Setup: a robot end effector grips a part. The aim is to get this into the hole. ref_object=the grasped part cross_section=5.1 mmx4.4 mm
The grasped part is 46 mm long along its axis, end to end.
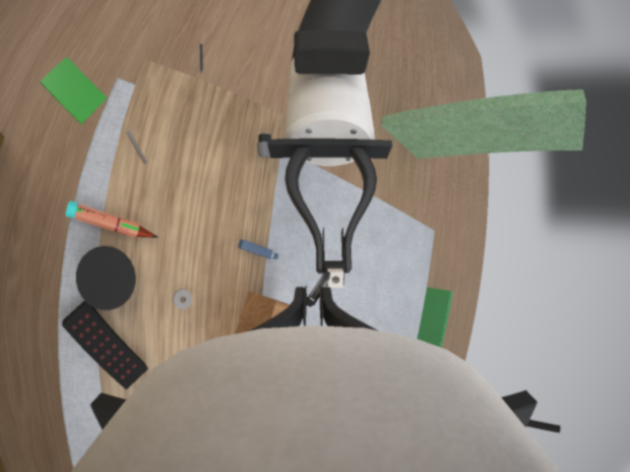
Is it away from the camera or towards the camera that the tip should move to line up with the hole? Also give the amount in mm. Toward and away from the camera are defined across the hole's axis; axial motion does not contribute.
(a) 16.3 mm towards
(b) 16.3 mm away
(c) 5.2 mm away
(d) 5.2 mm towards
c
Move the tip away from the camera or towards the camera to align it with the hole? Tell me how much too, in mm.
5.2 mm away
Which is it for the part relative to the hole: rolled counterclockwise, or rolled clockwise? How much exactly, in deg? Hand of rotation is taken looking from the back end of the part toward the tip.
Unclear from this view: probably between 4° clockwise and 27° counterclockwise. A closer look or another angle would help.
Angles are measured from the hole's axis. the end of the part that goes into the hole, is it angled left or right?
right
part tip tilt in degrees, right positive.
13
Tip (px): (327, 274)
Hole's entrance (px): (335, 279)
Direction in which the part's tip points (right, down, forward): [0.22, -0.17, 0.96]
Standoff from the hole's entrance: 1.9 mm
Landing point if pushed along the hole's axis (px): (327, 273)
